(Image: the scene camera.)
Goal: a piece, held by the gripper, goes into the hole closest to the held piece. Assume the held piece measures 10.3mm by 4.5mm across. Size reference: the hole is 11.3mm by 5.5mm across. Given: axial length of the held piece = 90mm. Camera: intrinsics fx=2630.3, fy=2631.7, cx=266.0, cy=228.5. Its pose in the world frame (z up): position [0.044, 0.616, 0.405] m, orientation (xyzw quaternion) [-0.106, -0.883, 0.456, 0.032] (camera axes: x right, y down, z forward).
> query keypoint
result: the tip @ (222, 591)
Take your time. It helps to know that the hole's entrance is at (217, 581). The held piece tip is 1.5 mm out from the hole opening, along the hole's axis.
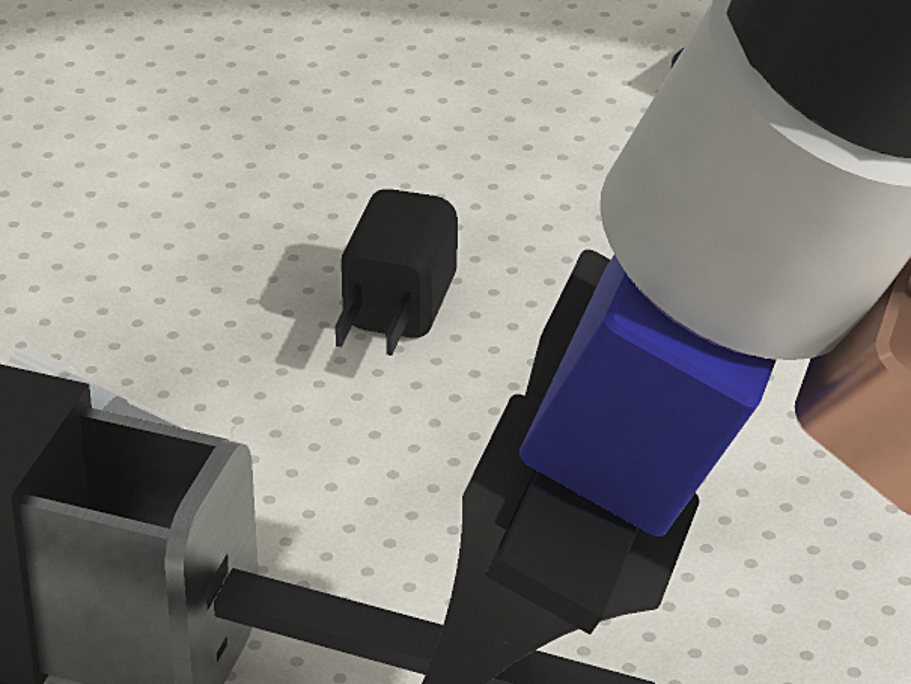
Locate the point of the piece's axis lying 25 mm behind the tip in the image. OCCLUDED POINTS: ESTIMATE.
(336, 623)
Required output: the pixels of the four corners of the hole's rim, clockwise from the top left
(227, 554), (228, 573), (207, 609), (206, 590)
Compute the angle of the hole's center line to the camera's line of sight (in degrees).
72
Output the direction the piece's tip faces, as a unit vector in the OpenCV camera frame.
[-0.94, -0.22, 0.28]
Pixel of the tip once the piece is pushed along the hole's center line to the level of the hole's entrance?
(216, 590)
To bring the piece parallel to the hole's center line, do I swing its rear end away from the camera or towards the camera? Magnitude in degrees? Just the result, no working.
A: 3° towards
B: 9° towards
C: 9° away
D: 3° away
A
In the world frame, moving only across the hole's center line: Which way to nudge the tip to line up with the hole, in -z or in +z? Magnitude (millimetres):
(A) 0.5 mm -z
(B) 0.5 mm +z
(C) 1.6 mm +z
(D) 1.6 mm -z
C
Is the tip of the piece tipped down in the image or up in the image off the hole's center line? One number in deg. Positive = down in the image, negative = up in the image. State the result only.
-1
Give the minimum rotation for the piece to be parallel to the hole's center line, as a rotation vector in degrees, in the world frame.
[2, 2, -1]
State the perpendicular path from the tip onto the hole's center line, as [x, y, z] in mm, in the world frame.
[-0.5, -0.7, 1.6]
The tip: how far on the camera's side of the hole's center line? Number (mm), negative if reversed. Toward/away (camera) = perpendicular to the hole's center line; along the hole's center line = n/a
-0.5
